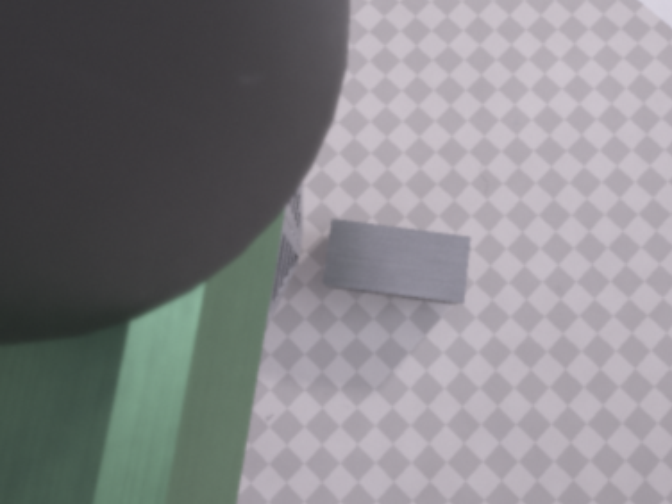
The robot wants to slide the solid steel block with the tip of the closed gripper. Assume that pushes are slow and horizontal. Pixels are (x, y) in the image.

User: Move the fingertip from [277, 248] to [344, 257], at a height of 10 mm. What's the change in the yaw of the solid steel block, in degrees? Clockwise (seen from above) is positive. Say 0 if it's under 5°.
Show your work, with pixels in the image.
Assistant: In the image, it goes mostly right.
The center of mass is at [394, 263].
The push's line passes through the center of mass.
Pushing right, through the center of mass, slides it with almost no turn.
Answer: 0
